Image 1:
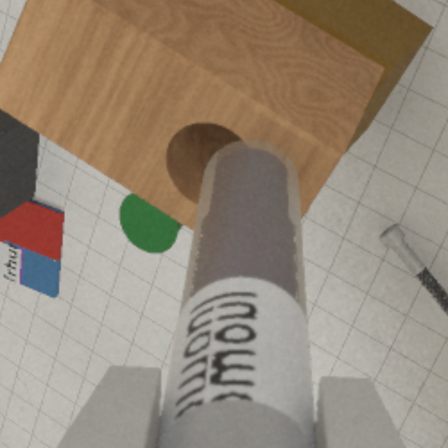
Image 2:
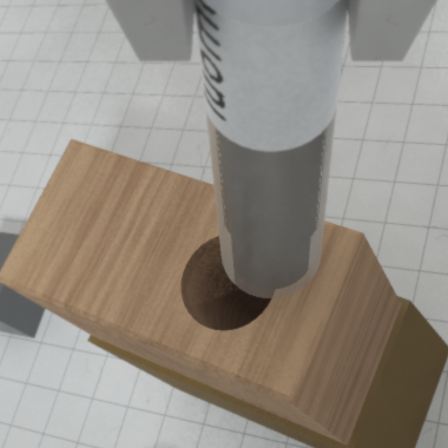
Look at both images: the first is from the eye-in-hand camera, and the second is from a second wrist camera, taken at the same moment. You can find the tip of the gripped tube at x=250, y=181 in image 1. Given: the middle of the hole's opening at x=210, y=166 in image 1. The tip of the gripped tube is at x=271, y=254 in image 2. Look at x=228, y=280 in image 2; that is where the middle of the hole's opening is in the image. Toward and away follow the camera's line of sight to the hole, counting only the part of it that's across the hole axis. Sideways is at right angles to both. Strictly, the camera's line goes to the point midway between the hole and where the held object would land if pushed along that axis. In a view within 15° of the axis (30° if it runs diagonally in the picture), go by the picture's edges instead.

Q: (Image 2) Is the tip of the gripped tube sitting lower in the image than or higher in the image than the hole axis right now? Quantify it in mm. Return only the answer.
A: 1.9 mm higher
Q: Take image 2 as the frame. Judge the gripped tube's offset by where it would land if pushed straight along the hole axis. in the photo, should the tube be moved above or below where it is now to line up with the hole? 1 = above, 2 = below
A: 2
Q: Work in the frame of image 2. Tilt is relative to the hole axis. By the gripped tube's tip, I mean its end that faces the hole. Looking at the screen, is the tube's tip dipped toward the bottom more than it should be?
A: Yes
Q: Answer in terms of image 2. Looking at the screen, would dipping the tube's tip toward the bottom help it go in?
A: No
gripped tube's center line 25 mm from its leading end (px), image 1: x=246, y=252
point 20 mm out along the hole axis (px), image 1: x=169, y=221
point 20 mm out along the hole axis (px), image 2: x=188, y=241
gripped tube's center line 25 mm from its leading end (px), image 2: x=271, y=180
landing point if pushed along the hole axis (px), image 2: x=280, y=265
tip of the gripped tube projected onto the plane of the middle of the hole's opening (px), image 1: x=260, y=166
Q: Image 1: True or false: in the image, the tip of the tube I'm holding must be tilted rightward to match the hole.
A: True
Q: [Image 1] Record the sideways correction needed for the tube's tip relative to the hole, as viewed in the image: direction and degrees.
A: Right, 11°
